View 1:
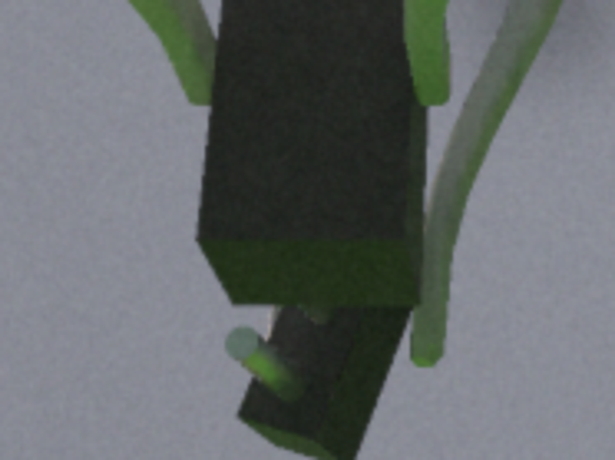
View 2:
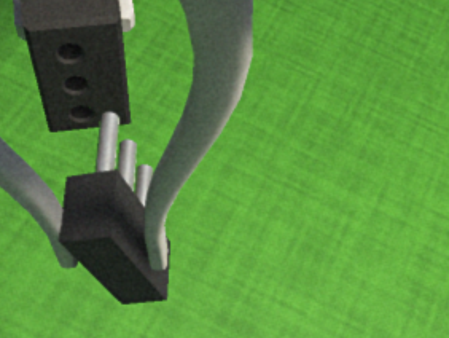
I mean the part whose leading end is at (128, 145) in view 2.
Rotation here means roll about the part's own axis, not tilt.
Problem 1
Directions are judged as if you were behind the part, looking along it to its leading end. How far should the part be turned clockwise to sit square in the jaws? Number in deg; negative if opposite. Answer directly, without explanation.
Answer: 16
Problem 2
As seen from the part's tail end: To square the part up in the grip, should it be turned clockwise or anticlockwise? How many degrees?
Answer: 16° clockwise
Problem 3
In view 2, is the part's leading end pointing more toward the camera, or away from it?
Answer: Away
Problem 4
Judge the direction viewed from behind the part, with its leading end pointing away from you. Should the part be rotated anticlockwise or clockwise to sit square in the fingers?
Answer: Clockwise
